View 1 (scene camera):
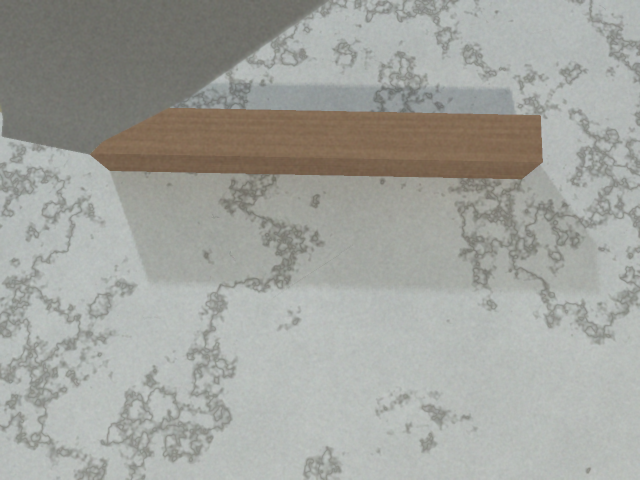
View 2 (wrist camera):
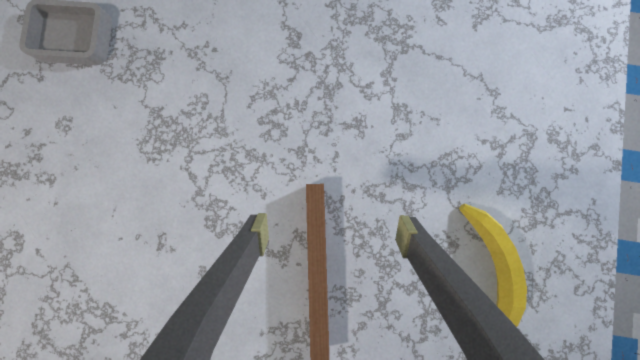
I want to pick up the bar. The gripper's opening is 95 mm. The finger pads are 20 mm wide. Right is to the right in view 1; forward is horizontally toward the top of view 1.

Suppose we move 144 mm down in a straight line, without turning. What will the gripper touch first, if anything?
The table
